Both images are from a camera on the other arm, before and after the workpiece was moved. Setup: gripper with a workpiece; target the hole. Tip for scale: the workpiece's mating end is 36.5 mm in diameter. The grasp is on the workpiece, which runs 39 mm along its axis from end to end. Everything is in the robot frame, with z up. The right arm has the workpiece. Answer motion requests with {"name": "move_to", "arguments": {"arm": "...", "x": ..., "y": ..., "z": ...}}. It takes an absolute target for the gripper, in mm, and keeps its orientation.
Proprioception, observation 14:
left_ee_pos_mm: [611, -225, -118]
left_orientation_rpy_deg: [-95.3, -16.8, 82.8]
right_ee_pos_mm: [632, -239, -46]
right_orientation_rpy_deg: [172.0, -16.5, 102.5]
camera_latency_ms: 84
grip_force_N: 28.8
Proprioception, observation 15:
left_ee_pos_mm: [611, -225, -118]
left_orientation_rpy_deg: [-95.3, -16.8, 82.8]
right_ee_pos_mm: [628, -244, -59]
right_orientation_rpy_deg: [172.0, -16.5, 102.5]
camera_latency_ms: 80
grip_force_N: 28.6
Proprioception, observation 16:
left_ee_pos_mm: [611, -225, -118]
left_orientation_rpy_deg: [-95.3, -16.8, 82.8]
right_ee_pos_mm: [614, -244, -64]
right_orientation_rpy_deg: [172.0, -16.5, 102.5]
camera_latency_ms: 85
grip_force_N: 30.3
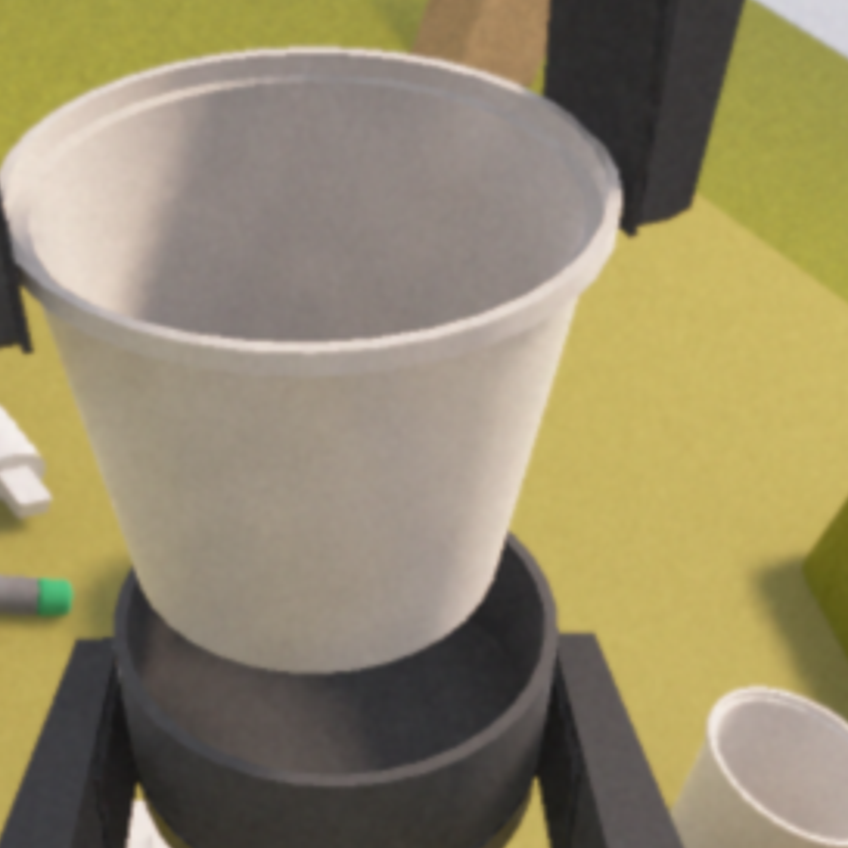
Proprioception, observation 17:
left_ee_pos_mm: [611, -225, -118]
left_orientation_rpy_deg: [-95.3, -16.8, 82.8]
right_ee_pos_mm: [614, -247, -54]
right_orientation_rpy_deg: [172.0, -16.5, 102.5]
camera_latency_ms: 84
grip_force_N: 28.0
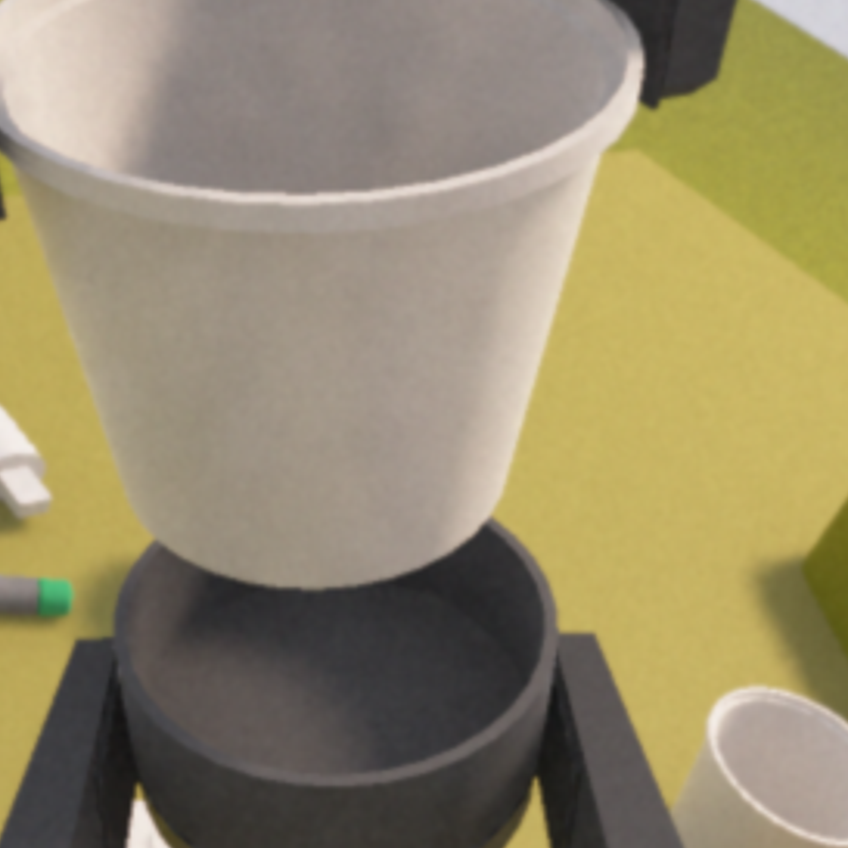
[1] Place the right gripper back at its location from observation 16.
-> {"name": "move_to", "arguments": {"arm": "right", "x": 614, "y": -244, "z": -64}}

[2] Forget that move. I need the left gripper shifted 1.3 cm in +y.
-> {"name": "move_to", "arguments": {"arm": "left", "x": 611, "y": -212, "z": -118}}

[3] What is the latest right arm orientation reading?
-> [172.0, -16.5, 102.5]
